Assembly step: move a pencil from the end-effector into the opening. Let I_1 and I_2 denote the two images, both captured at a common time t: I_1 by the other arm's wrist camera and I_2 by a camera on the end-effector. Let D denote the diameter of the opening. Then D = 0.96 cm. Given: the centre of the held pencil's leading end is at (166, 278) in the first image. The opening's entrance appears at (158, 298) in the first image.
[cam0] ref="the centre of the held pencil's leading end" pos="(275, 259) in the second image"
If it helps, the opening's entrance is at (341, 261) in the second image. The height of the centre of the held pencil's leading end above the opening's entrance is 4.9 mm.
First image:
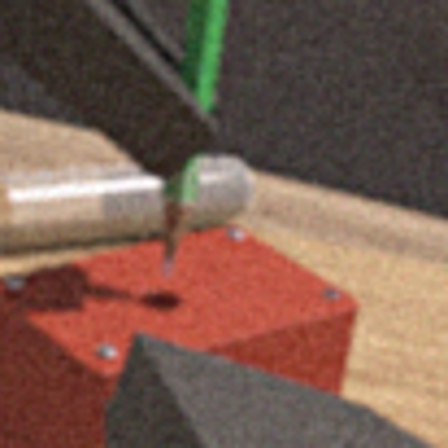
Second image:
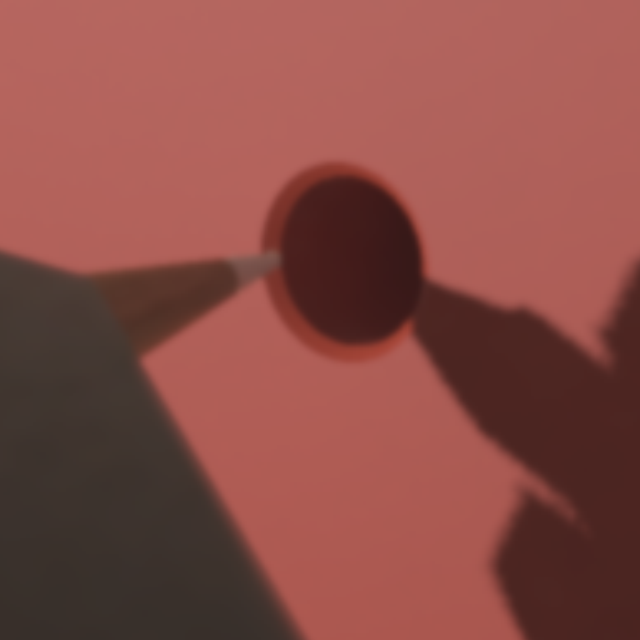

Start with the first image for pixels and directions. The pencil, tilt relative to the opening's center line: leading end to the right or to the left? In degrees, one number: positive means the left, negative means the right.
1

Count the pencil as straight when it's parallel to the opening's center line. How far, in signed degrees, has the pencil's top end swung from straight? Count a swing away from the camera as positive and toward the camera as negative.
+12°
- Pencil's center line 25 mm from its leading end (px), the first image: (184, 160)
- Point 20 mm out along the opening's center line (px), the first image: (169, 210)
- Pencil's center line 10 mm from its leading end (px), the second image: (145, 306)
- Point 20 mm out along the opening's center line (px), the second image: (110, 298)
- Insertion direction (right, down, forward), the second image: [0.72, 0.01, 0.69]
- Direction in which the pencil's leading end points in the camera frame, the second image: [0.79, -0.16, 0.60]
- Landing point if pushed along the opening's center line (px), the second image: (328, 251)
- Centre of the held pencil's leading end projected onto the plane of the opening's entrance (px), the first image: (163, 299)

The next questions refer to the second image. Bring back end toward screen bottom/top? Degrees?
Toward screen top, 8°

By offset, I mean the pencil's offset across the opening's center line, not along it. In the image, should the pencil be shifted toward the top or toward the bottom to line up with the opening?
Toward the bottom

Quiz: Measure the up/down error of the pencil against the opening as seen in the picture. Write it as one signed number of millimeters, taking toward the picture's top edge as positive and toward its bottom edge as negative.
+0.7 mm
